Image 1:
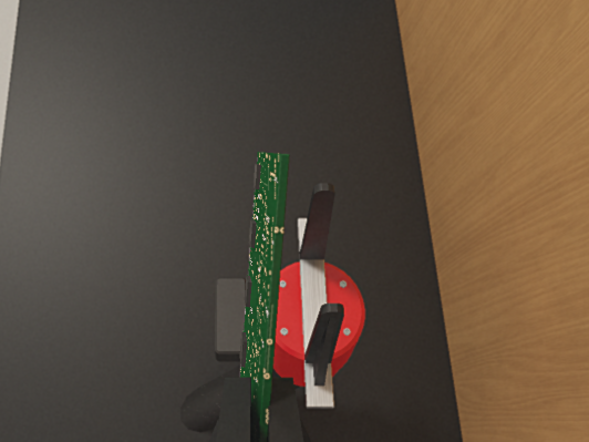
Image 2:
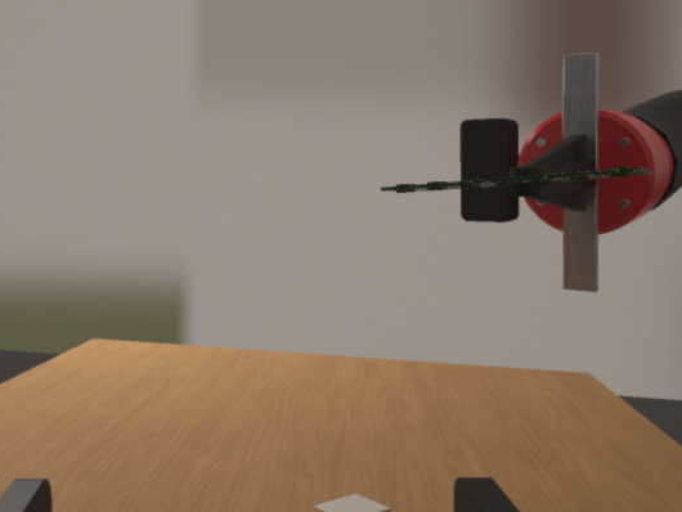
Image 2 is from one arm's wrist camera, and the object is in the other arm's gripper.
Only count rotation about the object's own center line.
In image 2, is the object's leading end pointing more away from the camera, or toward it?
toward

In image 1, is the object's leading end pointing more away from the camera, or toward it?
away

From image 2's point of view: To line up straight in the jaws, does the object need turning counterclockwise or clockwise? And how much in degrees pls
6° clockwise
